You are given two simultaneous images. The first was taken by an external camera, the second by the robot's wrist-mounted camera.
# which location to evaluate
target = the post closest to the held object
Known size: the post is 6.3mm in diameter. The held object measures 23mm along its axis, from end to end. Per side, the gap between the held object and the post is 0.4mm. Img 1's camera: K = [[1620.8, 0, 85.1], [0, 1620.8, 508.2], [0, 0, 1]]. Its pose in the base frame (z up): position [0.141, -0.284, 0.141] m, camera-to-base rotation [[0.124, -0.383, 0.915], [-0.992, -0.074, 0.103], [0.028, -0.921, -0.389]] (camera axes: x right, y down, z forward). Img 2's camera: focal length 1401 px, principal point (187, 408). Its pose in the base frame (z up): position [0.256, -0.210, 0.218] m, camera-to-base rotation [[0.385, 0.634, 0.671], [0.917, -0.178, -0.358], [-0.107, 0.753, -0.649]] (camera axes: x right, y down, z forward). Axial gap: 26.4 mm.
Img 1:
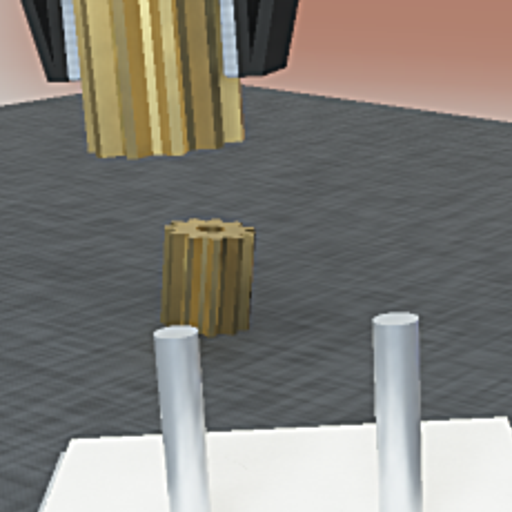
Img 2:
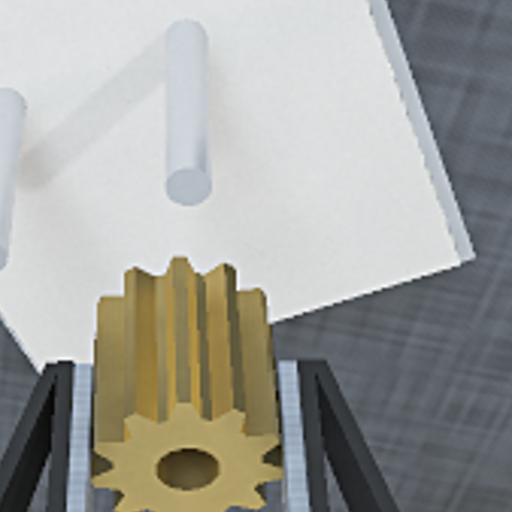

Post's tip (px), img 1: (175, 332)
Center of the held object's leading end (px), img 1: (167, 144)
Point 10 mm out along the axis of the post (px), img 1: (170, 262)
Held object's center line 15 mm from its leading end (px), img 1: (157, 29)
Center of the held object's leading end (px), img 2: (182, 323)
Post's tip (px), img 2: (188, 187)
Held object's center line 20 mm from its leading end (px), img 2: (187, 448)
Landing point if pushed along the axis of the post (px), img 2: (181, 187)
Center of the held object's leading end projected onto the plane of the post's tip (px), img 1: (181, 332)
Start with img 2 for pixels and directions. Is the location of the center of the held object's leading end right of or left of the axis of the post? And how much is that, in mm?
Left, 0.9 mm
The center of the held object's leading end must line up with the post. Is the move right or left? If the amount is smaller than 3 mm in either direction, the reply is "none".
none
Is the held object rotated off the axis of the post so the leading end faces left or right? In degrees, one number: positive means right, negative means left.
-1
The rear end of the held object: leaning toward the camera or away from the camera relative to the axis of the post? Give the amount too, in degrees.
Away, 1°
